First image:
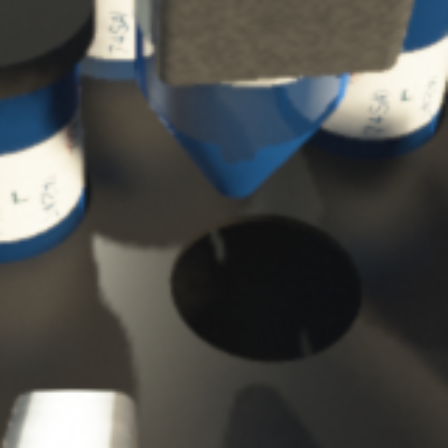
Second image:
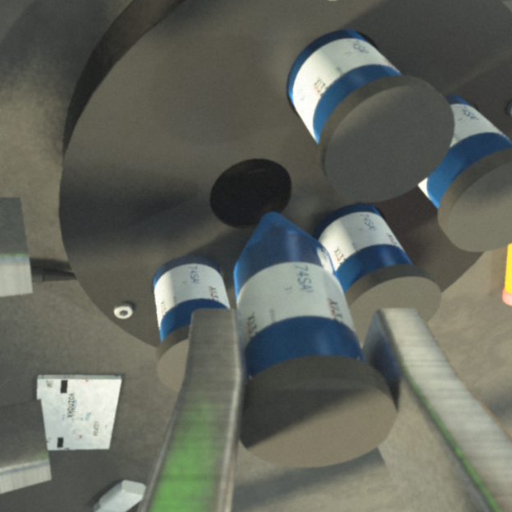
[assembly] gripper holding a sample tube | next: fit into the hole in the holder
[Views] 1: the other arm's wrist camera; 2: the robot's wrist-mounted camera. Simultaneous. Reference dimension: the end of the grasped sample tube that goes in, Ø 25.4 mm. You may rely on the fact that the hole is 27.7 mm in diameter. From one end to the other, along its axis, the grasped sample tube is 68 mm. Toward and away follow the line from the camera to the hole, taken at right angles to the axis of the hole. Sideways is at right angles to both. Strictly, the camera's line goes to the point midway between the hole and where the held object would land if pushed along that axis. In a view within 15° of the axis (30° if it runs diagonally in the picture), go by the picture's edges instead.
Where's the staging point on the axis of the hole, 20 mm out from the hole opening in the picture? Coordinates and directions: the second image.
(266, 233)
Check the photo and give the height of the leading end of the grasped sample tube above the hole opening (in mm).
21.5 mm
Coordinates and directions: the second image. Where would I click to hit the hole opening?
(251, 195)
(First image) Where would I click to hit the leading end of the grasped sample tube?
(234, 178)
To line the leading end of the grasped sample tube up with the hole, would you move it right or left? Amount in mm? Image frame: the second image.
Left, 2.9 mm
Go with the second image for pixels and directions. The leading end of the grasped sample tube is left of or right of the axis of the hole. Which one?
Right
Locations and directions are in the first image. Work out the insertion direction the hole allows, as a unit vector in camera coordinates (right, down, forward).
[-0.04, 0.64, 0.77]
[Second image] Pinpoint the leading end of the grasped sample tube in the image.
(271, 220)
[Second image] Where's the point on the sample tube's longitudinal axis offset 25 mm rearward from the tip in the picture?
(284, 278)
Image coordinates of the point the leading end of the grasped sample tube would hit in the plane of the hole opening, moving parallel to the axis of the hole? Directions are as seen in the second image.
(255, 180)
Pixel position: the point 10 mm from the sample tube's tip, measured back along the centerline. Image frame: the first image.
(237, 130)
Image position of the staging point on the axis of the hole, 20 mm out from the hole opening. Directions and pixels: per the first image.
(278, 188)
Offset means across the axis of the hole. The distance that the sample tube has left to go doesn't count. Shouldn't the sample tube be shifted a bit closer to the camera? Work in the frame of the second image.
No
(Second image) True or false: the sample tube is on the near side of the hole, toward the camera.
True
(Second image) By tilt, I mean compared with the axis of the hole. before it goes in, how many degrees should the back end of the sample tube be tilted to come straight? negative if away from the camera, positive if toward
-5°
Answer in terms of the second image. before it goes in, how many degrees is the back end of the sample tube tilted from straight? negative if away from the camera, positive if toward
+5°
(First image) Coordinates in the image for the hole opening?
(266, 284)
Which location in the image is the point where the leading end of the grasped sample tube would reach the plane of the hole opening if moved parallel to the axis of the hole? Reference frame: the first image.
(225, 282)
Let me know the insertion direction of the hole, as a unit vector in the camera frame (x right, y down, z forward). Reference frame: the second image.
[-0.13, -0.67, 0.73]
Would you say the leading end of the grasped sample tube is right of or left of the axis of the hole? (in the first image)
Left
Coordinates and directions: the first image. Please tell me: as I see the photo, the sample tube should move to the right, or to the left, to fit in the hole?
To the right
